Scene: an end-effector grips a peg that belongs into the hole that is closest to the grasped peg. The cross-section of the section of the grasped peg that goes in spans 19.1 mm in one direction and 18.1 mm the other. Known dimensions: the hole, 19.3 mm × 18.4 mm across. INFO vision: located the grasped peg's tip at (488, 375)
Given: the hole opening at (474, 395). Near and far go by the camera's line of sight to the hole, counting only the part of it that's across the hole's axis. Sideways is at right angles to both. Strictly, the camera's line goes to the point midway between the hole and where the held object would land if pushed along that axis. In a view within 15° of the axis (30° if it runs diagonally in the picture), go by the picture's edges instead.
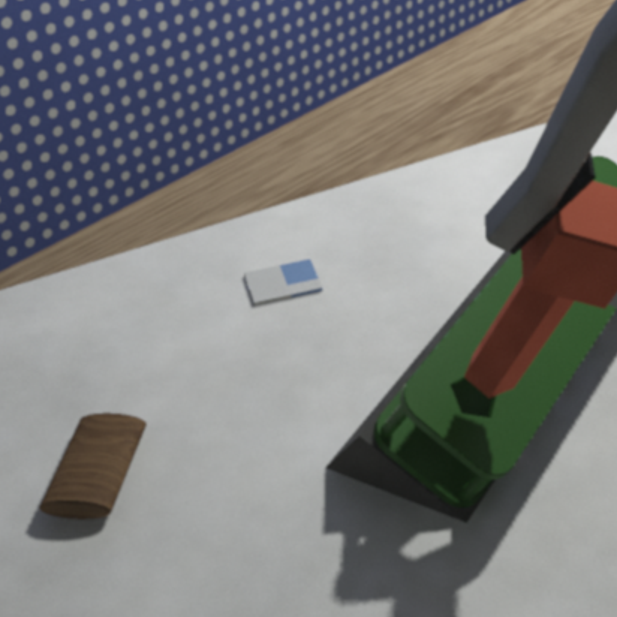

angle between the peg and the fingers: 15°
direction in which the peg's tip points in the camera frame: [-0.37, 0.61, 0.70]
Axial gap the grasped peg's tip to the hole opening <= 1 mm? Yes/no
no
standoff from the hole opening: 13.7 mm
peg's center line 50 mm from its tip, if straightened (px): (558, 299)
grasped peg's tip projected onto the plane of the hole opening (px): (472, 393)
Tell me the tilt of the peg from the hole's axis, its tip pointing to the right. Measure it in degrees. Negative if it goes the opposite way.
+6
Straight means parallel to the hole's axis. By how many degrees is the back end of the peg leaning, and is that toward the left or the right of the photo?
6°, toward the left.
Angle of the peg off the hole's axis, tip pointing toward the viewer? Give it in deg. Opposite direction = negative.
+1
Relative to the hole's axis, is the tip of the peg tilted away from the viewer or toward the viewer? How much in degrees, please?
toward, 1°
